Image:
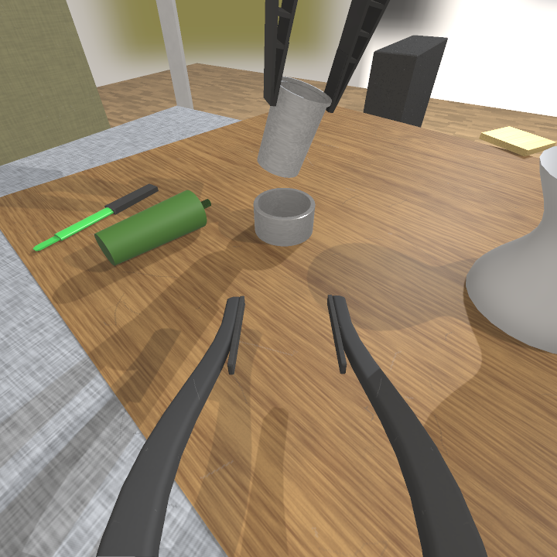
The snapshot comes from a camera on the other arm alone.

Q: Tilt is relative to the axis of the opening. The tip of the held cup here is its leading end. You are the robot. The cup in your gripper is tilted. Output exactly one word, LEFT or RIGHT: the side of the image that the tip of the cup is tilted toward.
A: LEFT
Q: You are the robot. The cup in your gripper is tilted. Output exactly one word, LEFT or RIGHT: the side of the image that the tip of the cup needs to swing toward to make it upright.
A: RIGHT
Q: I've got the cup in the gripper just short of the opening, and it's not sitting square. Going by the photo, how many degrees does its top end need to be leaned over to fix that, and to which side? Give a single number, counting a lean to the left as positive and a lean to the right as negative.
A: 17.6°
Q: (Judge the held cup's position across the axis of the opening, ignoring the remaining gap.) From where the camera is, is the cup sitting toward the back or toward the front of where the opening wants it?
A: back
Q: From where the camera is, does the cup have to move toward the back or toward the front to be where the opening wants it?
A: front
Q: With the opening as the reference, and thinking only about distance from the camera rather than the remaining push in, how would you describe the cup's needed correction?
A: Closer to the camera
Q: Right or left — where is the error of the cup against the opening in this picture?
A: Left
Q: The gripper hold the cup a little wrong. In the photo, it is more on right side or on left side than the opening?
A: Left side
